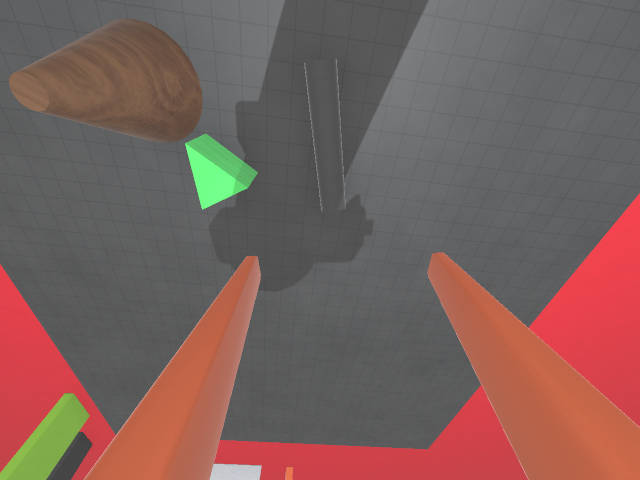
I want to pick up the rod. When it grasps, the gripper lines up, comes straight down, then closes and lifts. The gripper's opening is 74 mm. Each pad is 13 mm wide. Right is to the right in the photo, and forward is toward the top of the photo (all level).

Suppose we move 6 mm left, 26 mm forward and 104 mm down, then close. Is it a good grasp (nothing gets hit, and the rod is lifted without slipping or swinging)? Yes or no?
No

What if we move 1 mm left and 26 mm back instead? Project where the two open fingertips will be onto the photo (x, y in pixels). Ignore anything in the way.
(263, 308) and (414, 306)

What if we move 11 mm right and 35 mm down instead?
(292, 226) and (426, 224)

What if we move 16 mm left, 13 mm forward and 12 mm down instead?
(224, 227) and (389, 224)

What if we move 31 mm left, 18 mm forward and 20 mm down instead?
(196, 209) and (356, 206)
